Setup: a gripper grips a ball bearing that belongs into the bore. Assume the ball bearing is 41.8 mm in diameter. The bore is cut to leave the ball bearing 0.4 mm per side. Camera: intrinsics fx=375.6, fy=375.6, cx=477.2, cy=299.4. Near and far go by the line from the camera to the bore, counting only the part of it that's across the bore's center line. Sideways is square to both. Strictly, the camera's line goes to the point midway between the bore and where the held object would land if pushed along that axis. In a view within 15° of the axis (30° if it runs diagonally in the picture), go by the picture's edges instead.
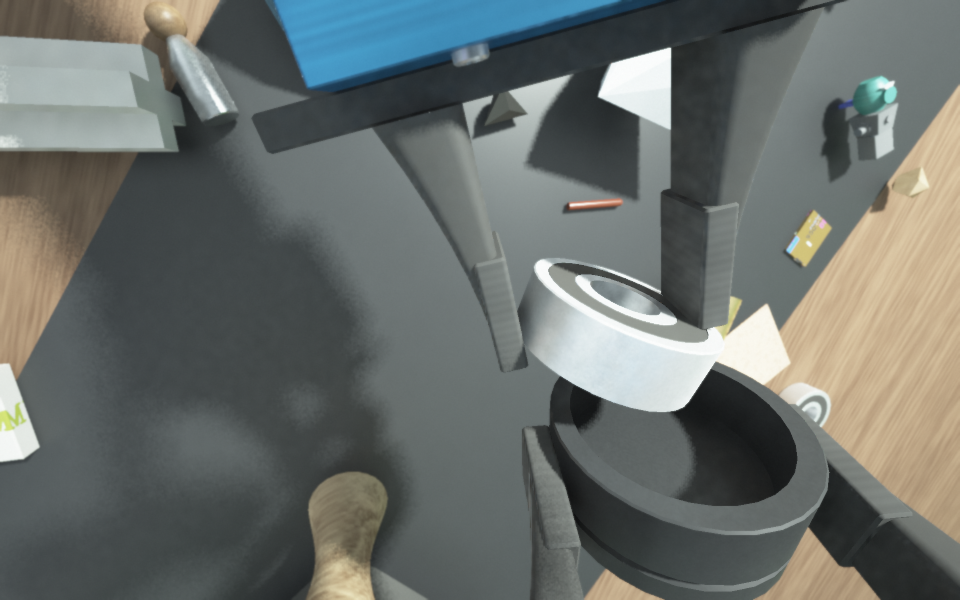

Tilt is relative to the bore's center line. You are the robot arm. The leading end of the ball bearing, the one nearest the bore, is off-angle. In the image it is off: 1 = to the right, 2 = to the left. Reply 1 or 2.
2
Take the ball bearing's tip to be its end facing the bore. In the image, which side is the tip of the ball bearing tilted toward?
Left
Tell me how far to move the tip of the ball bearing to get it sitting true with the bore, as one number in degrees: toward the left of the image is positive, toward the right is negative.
-18°
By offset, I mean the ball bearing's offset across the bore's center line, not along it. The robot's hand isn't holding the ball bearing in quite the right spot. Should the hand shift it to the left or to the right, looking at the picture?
It should shift it to the right.
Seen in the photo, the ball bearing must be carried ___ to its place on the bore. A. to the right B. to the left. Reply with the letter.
A
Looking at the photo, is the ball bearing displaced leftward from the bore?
Yes
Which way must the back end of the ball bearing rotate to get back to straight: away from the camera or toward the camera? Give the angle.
Toward the camera, 11°
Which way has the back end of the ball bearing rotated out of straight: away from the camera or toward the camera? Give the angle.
Away from the camera, 11°
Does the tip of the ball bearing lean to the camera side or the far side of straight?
It leans to the camera side, by 11°.
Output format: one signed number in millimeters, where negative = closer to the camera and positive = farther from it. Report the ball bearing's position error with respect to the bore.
6.0
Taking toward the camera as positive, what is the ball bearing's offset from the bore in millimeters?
-6.0 mm
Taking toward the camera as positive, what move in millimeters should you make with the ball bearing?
6.0 mm
